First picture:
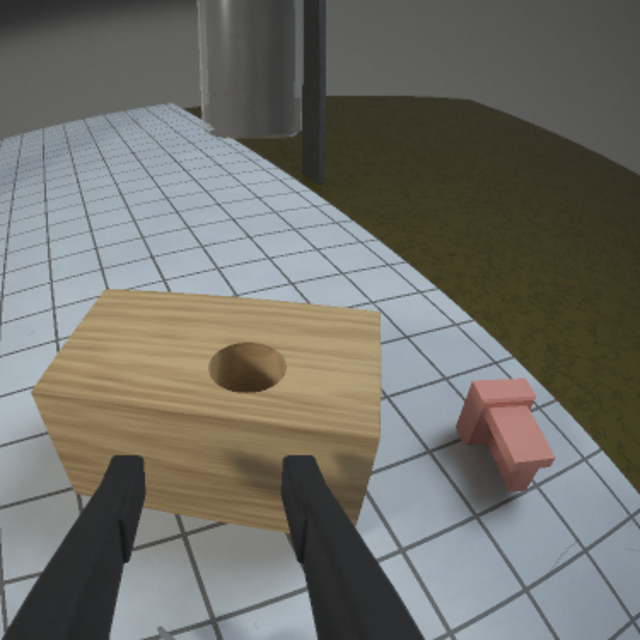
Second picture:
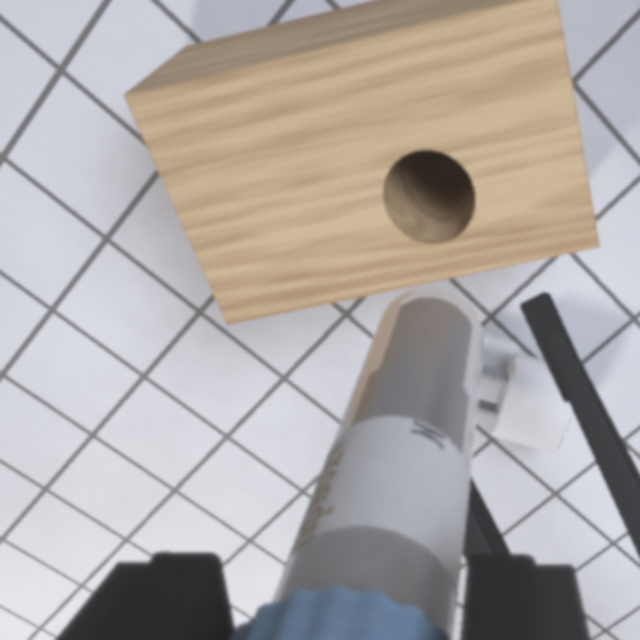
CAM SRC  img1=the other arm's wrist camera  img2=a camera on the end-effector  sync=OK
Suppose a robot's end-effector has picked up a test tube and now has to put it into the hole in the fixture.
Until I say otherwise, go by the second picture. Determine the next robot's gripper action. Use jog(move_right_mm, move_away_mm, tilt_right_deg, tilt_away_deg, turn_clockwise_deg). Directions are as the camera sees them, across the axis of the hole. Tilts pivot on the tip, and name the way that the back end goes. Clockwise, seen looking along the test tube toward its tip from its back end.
jog(-5.8, -2.4, 2, 5, 0)
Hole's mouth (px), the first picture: (247, 366)
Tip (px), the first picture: (252, 132)
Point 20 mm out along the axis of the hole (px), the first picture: (245, 308)
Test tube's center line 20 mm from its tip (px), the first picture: (250, 39)
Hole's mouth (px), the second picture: (429, 198)
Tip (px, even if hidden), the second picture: (431, 338)
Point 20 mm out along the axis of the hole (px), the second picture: (423, 227)
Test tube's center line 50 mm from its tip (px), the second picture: (402, 459)
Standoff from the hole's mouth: 68.7 mm
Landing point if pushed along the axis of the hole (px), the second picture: (451, 213)
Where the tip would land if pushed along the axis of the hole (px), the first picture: (258, 378)
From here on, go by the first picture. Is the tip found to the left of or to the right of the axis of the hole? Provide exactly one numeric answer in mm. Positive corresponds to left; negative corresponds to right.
-3.1
